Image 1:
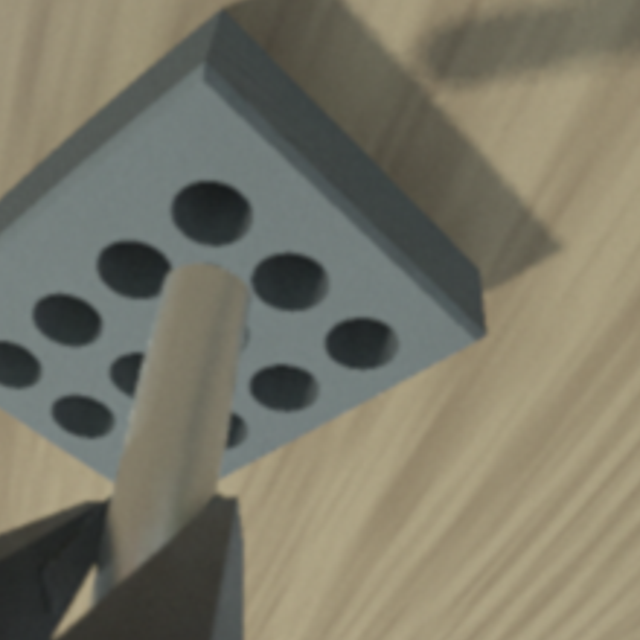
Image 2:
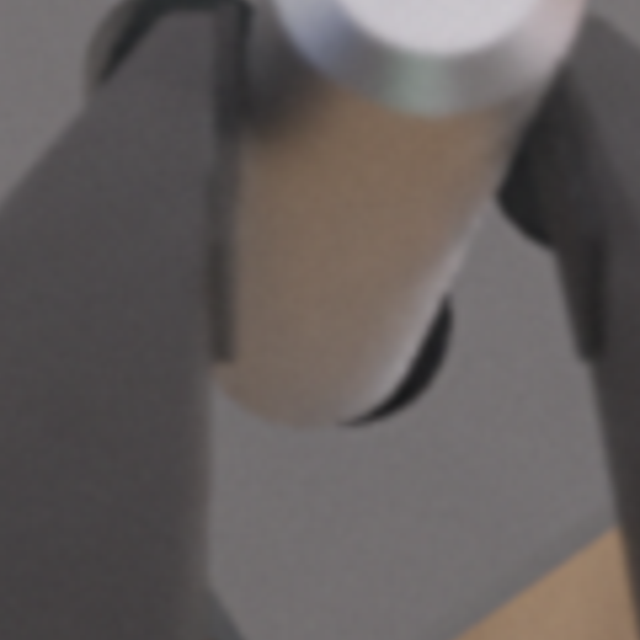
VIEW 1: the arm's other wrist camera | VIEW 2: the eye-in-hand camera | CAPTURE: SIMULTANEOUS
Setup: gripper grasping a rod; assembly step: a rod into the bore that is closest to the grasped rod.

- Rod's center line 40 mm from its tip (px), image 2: [399, 45]
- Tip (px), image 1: [209, 283]
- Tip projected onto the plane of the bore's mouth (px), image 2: [296, 375]
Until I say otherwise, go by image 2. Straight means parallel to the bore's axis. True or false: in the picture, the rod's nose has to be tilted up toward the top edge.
True
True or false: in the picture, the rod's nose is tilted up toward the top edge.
False
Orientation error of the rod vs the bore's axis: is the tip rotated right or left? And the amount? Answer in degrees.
Left, 5 degrees
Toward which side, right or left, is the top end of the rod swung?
right
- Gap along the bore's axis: 19.1 mm
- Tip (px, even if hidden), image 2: [301, 325]
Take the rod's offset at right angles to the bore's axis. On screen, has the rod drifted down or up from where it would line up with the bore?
Down
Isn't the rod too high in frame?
No
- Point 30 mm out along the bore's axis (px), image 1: [181, 363]
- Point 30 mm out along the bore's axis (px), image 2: [366, 223]
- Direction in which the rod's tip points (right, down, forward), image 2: [-0.08, 0.43, 0.90]
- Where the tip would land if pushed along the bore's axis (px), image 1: [227, 194]
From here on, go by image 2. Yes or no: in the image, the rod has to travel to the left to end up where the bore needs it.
No
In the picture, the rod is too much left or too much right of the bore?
Too much left
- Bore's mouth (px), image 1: [211, 214]
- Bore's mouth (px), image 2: [346, 318]
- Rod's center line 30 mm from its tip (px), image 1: [166, 487]
